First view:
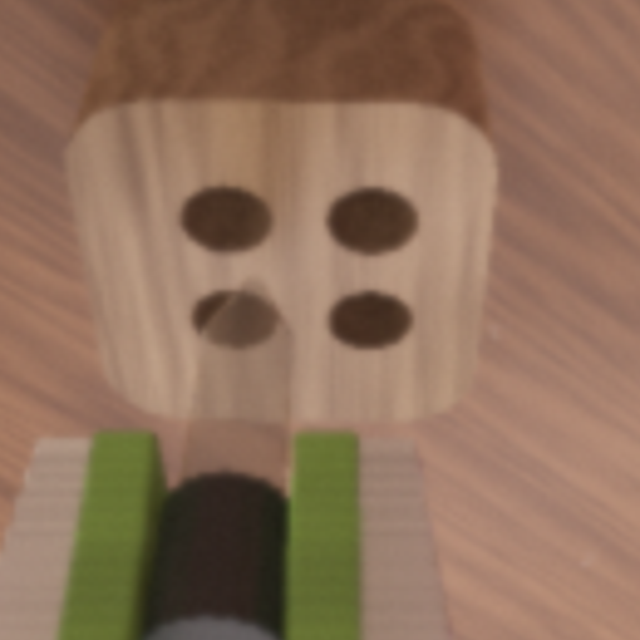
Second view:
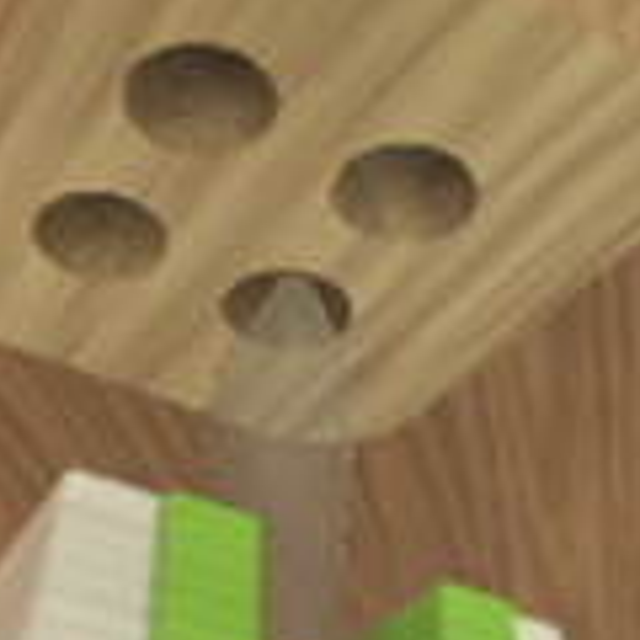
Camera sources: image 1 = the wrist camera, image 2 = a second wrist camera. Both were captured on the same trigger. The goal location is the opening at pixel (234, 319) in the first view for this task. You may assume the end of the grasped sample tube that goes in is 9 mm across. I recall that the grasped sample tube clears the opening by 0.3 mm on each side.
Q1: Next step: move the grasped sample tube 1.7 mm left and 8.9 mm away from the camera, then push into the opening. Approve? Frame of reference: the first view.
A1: No. Swing the grasped sample tube's back end 4° away from the camera, pivoting on its tip. Then make that move, and push it straight in.
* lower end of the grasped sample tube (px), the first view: (254, 285)
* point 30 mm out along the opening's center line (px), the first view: (205, 576)
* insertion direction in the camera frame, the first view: [0.01, -0.61, 0.79]
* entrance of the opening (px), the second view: (404, 195)
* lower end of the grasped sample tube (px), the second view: (295, 285)
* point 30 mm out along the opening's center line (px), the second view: (402, 626)
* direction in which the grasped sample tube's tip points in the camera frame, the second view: [0.08, -0.92, 0.39]
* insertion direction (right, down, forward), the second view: [0.04, -0.90, 0.44]
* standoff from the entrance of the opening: 3.1 mm
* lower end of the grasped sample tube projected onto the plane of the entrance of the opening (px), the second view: (298, 250)
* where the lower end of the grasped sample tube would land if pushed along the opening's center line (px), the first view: (256, 264)
